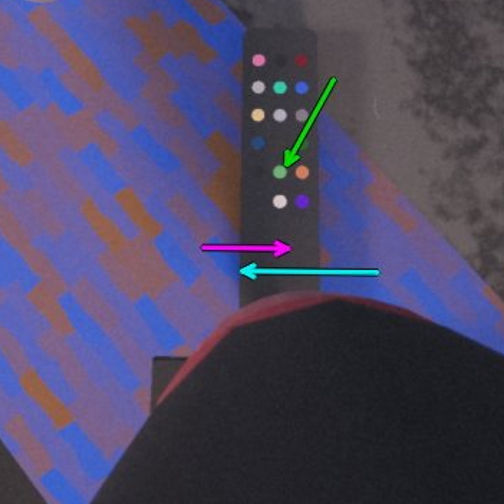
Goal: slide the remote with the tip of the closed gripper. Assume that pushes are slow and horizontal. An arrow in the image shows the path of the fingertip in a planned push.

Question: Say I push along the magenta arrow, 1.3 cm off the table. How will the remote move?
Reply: It slides, and turns counterclockwise by about 20° (seen from above).
